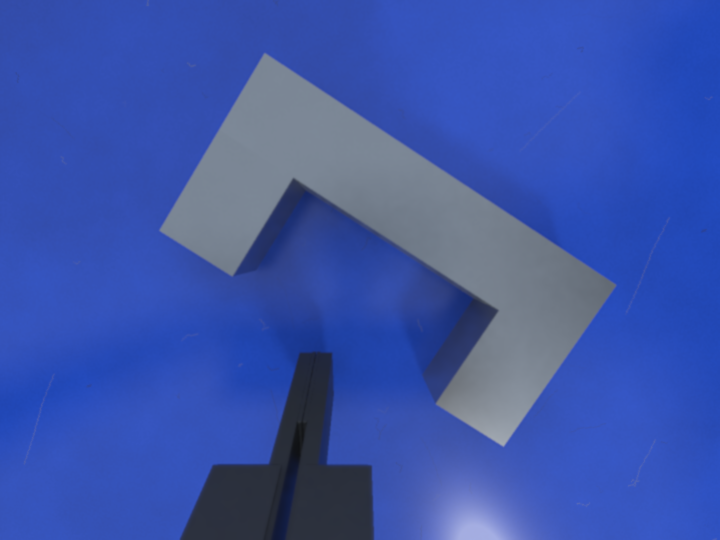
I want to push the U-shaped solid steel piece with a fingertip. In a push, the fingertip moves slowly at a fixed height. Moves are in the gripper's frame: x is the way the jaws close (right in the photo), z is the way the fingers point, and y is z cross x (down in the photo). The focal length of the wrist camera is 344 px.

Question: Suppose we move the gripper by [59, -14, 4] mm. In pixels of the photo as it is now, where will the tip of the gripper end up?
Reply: [502, 328]

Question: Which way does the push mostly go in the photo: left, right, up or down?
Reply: right

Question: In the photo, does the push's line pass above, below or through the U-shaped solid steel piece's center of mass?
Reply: Below it

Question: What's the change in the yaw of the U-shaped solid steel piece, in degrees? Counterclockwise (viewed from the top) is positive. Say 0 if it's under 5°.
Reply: 22

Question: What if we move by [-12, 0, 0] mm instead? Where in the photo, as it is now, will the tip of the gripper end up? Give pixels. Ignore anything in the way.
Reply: [280, 372]
